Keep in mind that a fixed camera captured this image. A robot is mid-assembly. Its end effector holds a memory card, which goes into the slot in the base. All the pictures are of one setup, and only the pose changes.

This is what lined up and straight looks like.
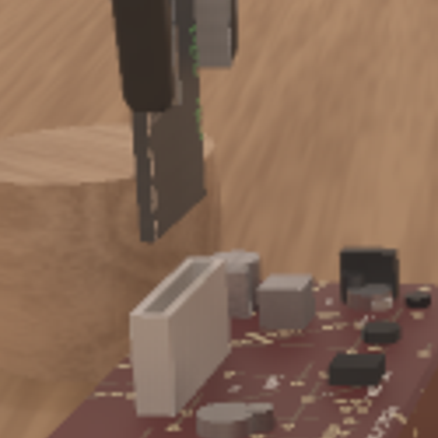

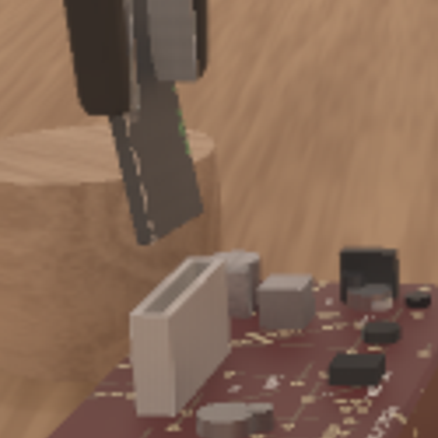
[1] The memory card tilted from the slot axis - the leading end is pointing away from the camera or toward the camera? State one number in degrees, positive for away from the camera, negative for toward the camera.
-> -9
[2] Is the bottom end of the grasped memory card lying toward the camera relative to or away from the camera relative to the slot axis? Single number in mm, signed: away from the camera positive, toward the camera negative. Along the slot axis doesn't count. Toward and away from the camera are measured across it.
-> -6.6

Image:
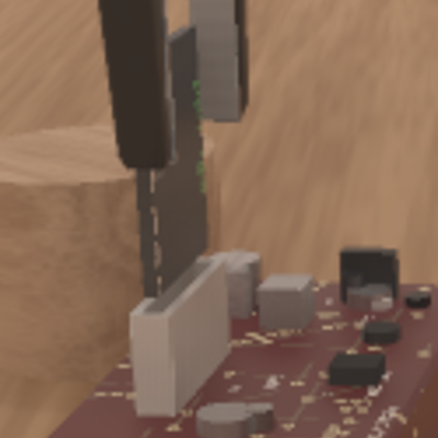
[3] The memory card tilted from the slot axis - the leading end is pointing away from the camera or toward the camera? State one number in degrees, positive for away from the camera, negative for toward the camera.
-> 0
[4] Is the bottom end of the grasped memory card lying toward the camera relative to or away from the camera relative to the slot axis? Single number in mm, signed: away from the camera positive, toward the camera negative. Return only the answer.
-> 0.0
